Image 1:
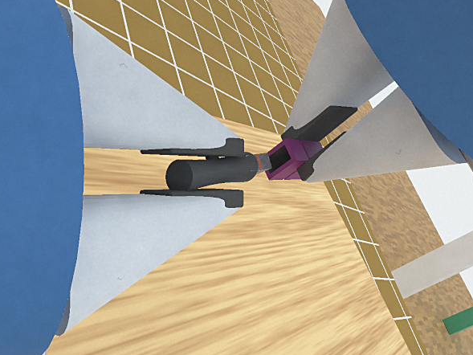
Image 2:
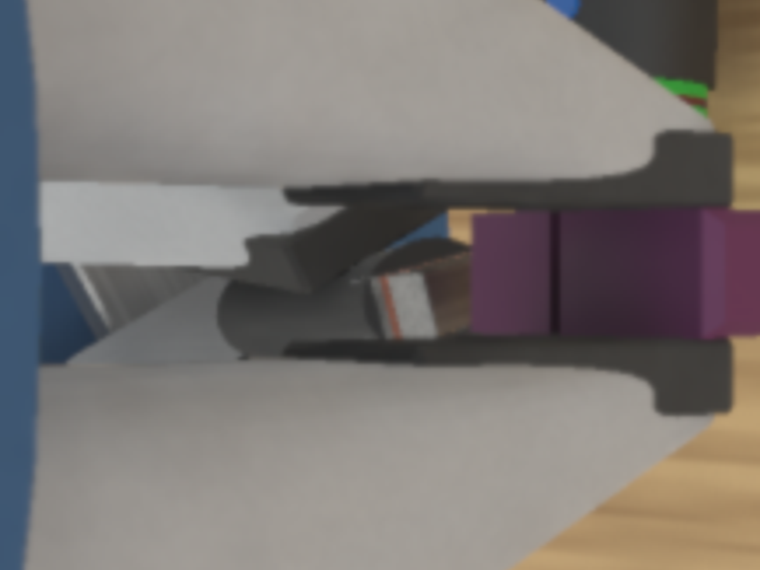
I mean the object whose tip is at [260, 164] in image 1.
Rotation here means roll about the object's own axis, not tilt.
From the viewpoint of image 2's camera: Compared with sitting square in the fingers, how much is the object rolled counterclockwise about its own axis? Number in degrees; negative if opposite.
-17
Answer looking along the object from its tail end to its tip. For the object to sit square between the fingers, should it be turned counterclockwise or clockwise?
Clockwise
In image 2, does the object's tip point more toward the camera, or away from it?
Toward
